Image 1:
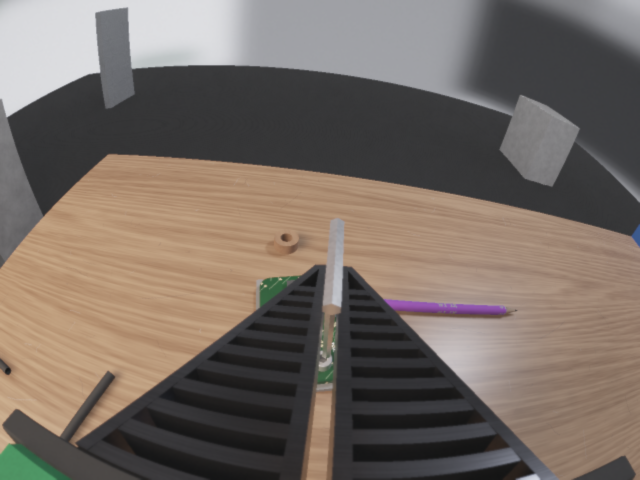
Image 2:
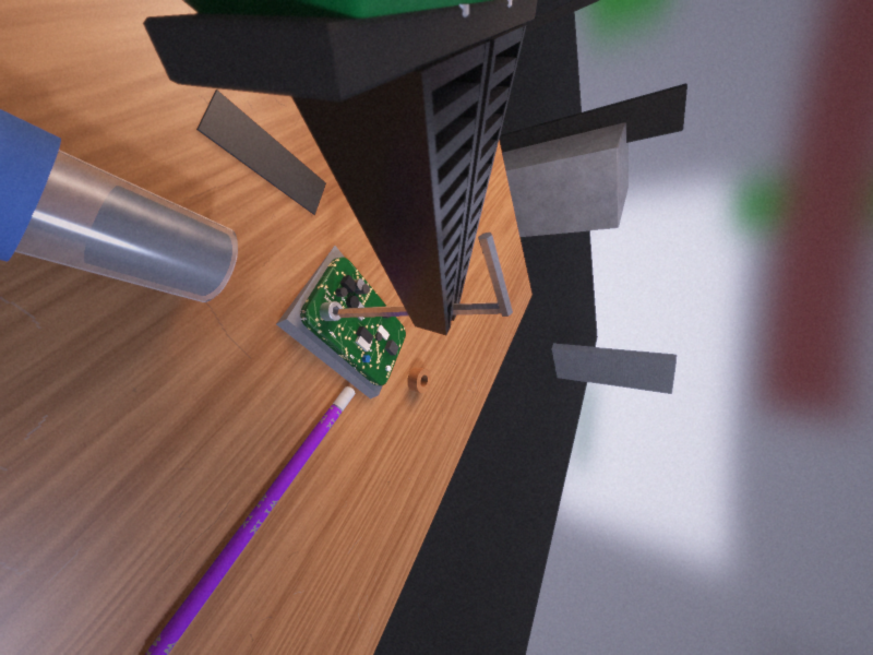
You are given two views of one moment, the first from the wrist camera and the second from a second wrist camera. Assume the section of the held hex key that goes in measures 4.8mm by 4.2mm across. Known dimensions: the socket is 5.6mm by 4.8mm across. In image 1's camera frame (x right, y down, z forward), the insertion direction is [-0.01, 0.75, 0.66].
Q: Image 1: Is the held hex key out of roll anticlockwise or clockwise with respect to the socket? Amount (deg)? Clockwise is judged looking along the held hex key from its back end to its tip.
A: Can't tell exactly from this view: somewhere between 27 deg clockwise and 1 deg anticlockwise. I'd look again from closer, or from another side.
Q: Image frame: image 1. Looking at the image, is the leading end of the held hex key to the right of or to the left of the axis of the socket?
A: right
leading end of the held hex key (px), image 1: (326, 354)
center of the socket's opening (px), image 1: (322, 358)
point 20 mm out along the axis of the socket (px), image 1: (323, 340)
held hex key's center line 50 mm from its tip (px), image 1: (331, 295)
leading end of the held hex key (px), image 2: (341, 312)
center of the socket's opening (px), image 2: (336, 311)
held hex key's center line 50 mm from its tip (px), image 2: (428, 310)
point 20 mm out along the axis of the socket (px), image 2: (366, 309)
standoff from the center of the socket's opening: 0.44 cm
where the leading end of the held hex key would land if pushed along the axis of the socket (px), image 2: (334, 313)
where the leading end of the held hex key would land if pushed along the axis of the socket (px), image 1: (326, 358)
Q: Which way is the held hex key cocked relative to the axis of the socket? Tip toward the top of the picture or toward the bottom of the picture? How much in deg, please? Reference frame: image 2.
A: up, 1 deg
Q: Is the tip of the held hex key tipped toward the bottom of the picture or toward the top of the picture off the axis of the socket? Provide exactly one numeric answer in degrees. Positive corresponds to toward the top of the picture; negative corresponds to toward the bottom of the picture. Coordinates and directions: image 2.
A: +1
